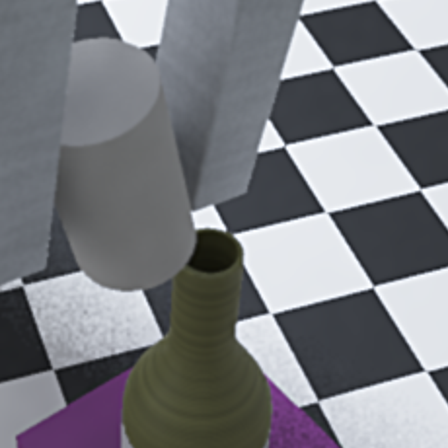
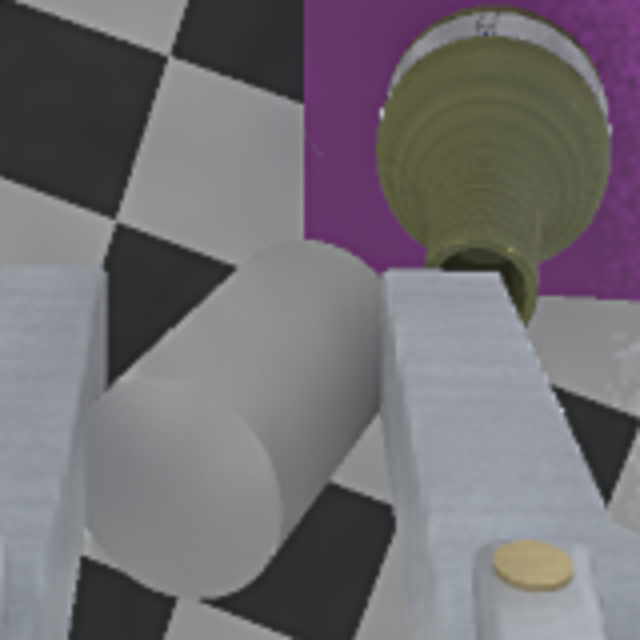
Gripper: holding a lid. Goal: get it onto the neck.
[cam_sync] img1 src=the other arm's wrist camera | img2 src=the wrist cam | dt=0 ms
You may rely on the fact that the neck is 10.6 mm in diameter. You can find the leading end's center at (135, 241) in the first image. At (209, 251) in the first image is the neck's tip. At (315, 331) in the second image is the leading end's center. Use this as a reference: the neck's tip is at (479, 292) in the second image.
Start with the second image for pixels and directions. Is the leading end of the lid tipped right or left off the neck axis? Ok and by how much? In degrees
12.8° right

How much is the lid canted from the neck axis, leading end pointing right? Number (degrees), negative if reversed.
12.8
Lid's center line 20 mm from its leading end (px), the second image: (227, 428)
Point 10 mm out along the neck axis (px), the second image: (474, 338)
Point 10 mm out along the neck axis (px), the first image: (213, 204)
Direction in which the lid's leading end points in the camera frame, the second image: [0.40, -0.16, 0.90]
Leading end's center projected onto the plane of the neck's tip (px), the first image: (134, 293)
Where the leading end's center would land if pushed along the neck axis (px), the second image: (329, 283)

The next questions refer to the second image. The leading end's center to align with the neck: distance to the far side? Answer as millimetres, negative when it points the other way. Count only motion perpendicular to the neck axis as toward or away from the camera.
-2.3

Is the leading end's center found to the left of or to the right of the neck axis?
Left
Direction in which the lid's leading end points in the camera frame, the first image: [0.19, 0.56, 0.80]
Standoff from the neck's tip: 10.8 mm
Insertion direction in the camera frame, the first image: [0.00, 0.67, 0.74]
